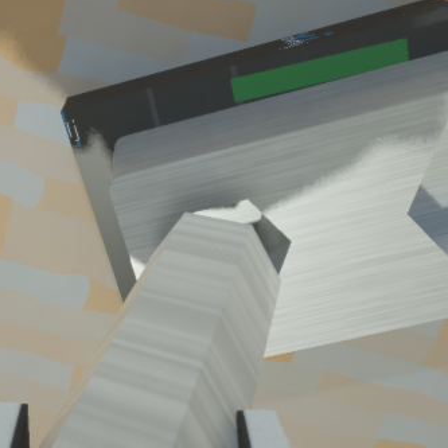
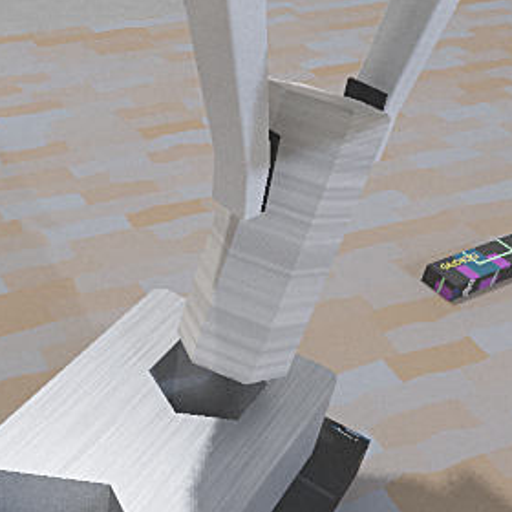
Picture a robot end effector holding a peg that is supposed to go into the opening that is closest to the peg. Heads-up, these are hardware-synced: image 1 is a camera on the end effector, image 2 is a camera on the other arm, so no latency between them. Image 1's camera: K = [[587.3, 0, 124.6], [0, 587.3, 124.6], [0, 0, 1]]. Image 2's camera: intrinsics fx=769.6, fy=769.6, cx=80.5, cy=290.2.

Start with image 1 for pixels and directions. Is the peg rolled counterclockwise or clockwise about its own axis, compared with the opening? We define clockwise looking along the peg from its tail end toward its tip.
Clockwise

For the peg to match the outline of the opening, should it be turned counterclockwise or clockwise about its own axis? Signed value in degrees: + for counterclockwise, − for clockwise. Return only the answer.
+16.8
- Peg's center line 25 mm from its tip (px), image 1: [191, 322]

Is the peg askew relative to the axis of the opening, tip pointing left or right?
Right

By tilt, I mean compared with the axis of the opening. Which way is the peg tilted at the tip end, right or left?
Right
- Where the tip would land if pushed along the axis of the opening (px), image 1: [212, 247]
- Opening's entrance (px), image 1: [228, 256]
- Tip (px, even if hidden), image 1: [216, 264]
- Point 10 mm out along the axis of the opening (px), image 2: [211, 355]
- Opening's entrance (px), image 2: [207, 377]

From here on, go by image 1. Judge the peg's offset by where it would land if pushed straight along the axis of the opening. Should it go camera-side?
No.

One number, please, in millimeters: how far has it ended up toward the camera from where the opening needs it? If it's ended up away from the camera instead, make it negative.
+4 mm

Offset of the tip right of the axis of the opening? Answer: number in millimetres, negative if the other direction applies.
-4
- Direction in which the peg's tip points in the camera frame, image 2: [-0.24, 0.89, 0.39]
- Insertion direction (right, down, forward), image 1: [0.03, -0.30, 0.95]
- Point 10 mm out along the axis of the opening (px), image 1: [233, 274]
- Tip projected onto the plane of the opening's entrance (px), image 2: [225, 376]
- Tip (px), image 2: [229, 355]

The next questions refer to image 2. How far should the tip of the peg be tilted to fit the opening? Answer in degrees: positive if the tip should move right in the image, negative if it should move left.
+8.1°

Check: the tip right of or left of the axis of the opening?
Right
